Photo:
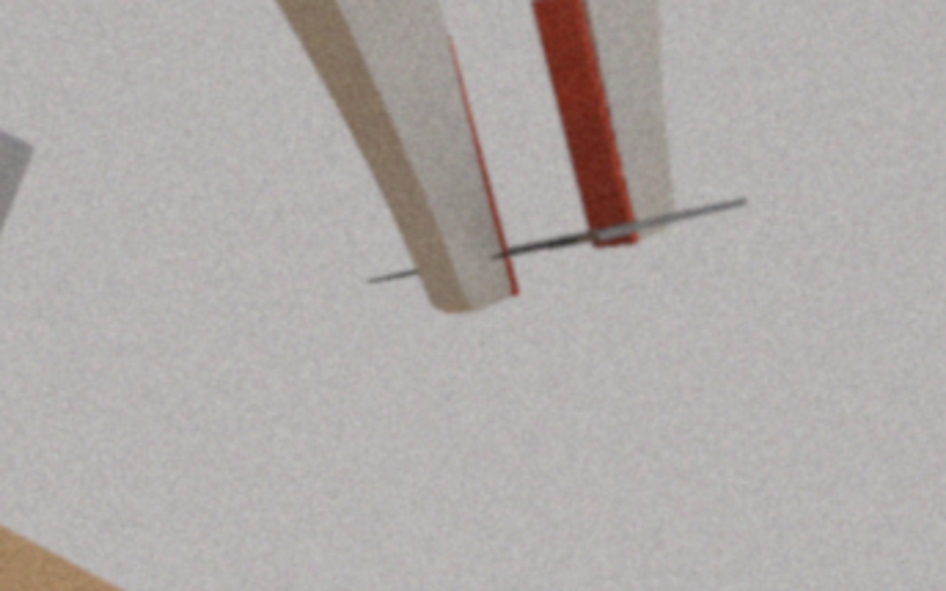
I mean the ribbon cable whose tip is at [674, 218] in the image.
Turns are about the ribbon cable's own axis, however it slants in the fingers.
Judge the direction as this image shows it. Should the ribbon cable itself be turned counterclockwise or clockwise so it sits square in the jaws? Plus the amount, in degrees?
Counterclockwise, 8°
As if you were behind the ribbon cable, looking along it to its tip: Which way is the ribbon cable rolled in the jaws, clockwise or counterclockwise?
Counterclockwise
